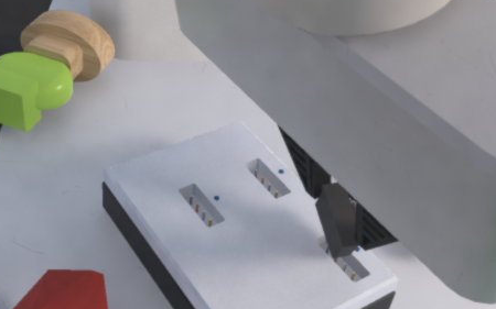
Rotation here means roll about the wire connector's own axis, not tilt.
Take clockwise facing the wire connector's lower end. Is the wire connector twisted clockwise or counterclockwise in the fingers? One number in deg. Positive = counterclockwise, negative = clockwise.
19
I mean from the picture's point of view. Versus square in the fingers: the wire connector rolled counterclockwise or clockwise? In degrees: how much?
19° clockwise
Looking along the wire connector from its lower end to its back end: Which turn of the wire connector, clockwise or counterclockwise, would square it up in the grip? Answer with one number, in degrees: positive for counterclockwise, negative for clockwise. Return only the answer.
-19
